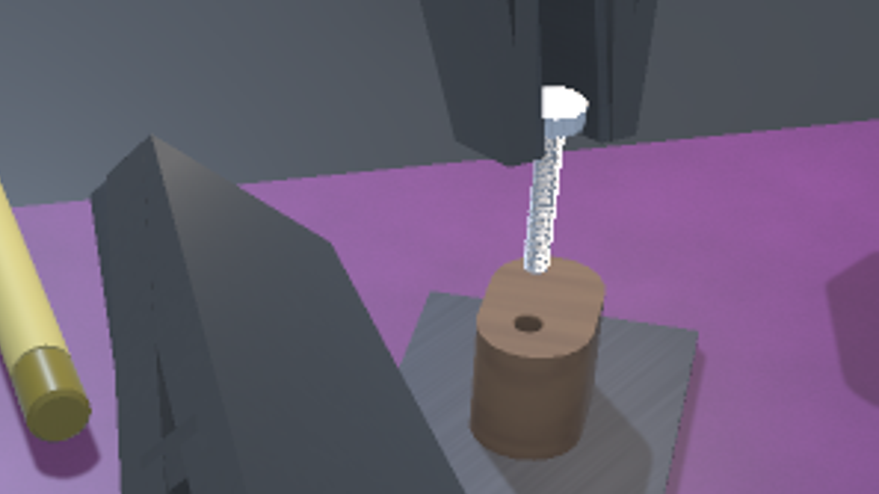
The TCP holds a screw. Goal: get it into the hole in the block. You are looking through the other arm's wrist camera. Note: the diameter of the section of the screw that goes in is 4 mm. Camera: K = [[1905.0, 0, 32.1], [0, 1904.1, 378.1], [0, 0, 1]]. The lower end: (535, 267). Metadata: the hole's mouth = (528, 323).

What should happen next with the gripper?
It's lined up and straight, so slide it straight in.
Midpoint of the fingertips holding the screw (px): (544, 138)
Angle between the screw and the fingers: 15°
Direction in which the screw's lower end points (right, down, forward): [0.07, 0.78, 0.62]
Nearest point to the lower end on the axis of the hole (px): (533, 265)
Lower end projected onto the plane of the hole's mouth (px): (530, 325)
